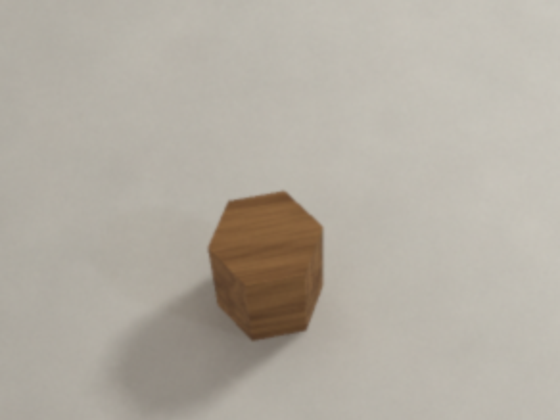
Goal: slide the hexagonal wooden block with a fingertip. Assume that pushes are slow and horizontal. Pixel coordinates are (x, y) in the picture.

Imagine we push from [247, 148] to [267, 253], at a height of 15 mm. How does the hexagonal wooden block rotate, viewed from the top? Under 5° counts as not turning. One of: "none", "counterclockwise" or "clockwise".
none
